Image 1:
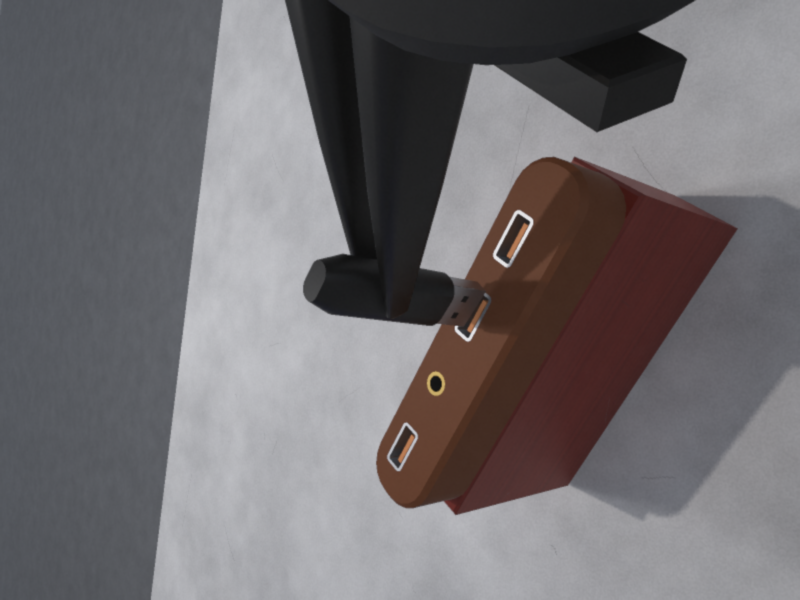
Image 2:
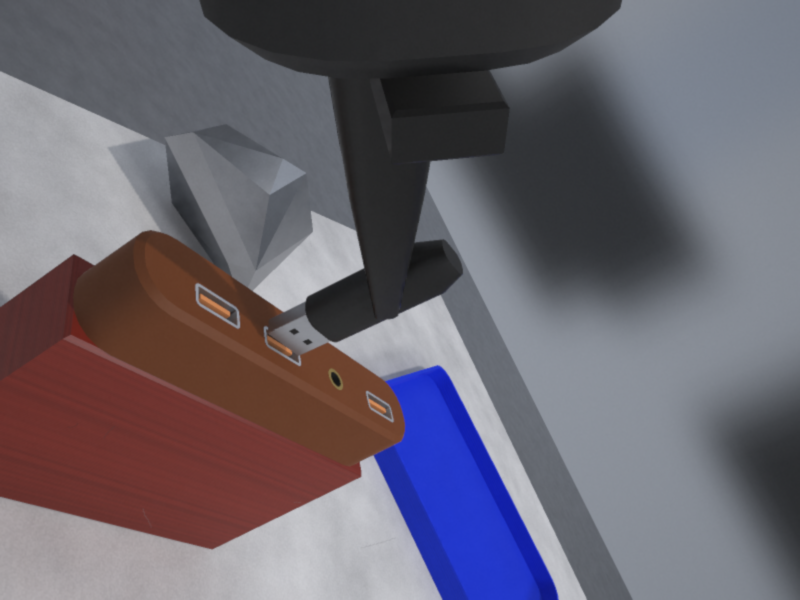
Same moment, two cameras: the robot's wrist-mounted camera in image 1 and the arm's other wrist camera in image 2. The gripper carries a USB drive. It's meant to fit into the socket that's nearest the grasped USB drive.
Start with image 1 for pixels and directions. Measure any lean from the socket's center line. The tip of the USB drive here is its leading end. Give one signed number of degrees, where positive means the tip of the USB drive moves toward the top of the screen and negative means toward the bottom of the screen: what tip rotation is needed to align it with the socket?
3.0
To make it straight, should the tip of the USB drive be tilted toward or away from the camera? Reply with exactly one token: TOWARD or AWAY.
AWAY
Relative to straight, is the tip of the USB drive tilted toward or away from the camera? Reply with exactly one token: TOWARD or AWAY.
TOWARD
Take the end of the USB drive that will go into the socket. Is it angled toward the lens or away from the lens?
Toward the lens
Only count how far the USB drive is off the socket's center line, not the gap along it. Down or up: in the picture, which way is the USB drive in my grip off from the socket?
up
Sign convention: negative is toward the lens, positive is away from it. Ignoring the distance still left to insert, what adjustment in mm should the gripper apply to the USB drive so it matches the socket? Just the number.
1
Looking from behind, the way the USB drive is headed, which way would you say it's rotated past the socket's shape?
Clockwise.
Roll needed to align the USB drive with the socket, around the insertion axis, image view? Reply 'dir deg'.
ccw 5.4
